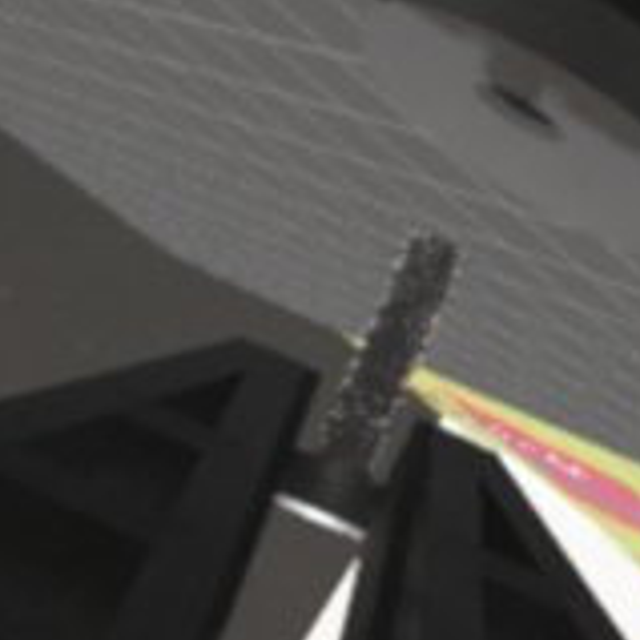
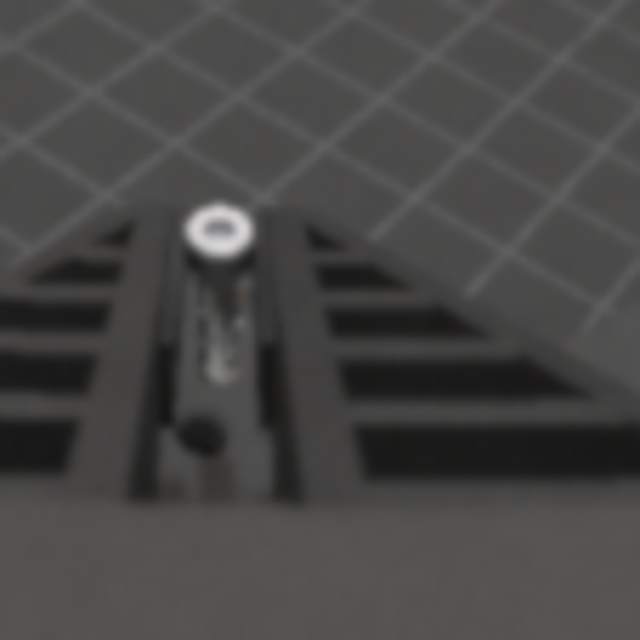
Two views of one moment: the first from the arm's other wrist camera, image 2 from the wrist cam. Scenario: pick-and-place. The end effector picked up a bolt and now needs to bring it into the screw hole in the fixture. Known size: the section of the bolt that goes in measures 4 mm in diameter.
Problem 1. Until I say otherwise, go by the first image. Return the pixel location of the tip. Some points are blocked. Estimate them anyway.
(439, 242)
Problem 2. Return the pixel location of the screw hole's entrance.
(519, 112)
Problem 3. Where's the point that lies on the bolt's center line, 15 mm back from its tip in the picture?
(338, 468)
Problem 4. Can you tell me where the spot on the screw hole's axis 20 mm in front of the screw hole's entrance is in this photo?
(348, 387)
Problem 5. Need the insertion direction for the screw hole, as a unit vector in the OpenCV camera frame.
[0.51, -0.82, 0.26]
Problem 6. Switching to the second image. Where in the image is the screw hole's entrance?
(202, 432)
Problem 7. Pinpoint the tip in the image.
(217, 370)
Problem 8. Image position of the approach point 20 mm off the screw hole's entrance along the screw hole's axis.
(234, 291)
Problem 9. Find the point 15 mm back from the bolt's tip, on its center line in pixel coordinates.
(219, 256)
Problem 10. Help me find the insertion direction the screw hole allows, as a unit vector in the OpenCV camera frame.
[-0.15, 0.80, 0.58]
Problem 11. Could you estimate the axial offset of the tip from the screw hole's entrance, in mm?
9.6 mm
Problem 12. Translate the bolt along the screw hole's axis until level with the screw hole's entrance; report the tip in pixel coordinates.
(202, 434)
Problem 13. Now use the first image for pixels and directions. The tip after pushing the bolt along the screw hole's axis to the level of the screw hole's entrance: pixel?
(520, 111)
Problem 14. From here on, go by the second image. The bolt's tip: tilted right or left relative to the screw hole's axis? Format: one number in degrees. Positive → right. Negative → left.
8
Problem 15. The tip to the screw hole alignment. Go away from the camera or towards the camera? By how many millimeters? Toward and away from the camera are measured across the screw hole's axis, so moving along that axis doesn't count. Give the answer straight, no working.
away, 0.3 mm
